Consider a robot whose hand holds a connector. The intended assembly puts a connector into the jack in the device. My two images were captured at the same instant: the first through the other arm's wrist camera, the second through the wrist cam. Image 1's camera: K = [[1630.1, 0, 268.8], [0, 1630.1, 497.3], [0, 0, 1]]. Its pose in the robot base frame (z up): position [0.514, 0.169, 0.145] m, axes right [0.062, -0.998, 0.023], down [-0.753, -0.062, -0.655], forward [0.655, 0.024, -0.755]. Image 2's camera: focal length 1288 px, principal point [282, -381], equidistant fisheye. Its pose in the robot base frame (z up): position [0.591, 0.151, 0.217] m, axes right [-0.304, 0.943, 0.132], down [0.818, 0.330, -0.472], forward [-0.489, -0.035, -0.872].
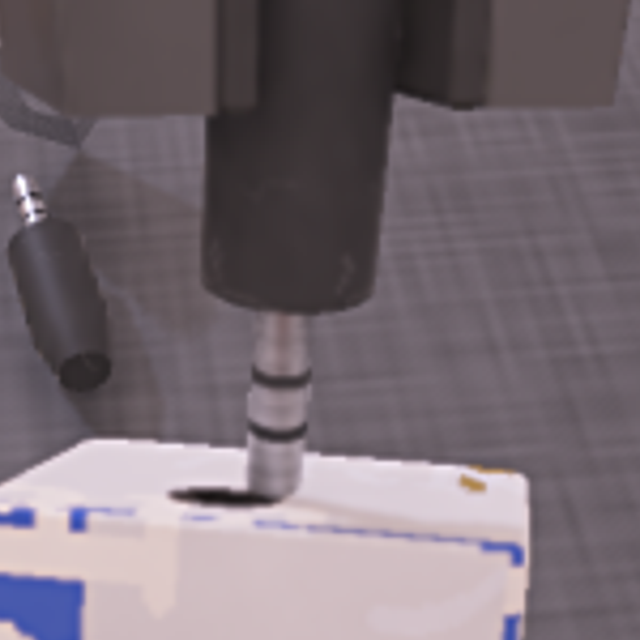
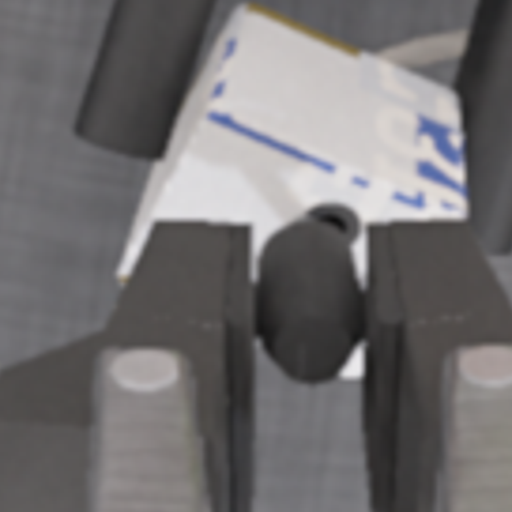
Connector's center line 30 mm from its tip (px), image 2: [310, 320]
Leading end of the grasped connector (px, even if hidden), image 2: [303, 227]
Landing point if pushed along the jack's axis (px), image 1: [272, 498]
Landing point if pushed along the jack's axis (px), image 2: [303, 225]
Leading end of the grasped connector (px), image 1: [273, 490]

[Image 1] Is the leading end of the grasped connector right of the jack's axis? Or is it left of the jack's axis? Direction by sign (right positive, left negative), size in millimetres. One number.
3.0
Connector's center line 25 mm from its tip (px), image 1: [300, 92]
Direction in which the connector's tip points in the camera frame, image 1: [-0.06, 0.87, 0.49]
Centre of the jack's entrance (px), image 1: [224, 497]

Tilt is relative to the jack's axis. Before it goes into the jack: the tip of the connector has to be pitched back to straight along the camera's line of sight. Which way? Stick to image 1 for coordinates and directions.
Toward the lens

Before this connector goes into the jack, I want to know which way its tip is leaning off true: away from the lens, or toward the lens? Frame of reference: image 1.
Away from the lens
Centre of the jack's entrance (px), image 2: [331, 226]

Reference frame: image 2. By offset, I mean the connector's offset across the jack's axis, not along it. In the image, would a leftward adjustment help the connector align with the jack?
No
